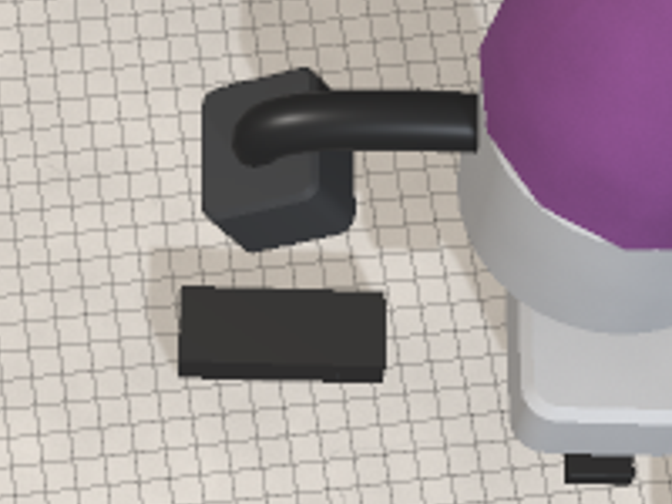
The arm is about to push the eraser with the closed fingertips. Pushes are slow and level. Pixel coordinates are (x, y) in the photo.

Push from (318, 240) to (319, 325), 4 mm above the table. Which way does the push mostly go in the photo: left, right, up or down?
down

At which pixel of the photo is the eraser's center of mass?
(281, 334)

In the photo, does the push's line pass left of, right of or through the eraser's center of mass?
Right of it

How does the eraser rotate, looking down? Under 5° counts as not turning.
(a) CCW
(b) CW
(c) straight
b
